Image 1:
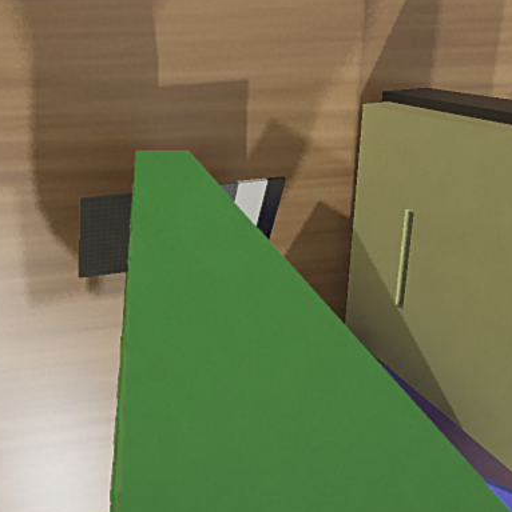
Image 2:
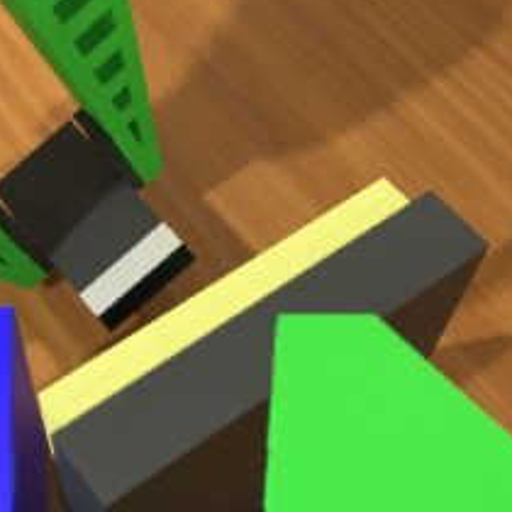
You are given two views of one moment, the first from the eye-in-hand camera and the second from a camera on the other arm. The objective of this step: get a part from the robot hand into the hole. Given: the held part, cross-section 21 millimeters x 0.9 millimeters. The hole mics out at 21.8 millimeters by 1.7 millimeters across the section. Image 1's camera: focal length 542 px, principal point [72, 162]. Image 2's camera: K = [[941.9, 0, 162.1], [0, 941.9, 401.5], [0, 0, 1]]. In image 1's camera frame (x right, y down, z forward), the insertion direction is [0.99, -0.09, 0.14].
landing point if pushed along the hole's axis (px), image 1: [387, 204]
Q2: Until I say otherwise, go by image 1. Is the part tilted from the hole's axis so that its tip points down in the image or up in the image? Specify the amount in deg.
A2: 0 deg
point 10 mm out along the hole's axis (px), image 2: [161, 370]
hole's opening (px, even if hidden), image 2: [196, 412]
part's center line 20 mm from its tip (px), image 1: [182, 228]
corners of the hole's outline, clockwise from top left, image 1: [406, 210], [412, 213], [401, 308], [396, 304]
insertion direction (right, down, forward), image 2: [0.60, 0.72, -0.35]
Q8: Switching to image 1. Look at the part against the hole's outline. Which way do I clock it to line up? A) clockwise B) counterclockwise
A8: B
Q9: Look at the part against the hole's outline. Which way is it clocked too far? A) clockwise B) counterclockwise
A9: A
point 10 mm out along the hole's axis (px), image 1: [360, 266]
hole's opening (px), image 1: [404, 260]
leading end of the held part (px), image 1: [274, 217]
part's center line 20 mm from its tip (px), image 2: [91, 224]
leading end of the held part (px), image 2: [153, 295]
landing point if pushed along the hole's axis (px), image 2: [241, 397]
